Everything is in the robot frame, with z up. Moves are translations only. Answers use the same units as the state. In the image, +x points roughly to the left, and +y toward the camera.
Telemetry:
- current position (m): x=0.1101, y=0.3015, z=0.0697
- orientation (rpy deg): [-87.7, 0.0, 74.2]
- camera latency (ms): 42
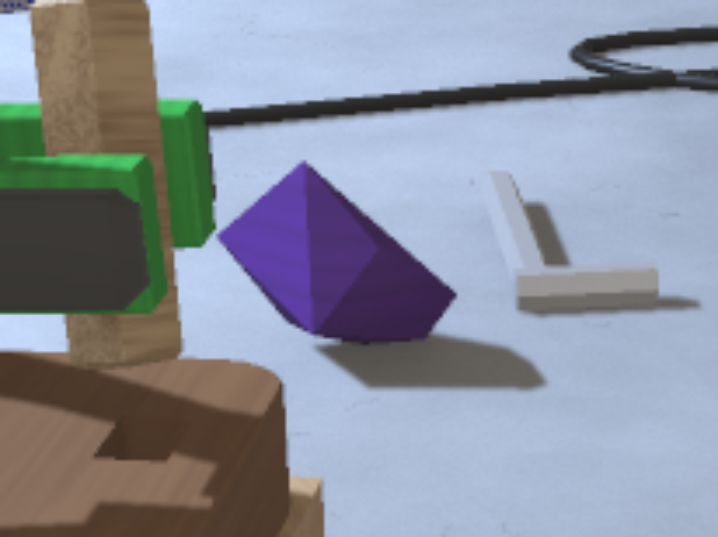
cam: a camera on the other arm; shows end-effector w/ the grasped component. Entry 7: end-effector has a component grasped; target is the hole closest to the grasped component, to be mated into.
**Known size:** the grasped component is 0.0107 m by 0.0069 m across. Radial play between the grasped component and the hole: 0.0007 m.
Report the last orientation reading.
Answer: [-87.7, 0.0, 74.2]
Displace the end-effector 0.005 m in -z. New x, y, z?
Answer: x=0.1101, y=0.3015, z=0.0647
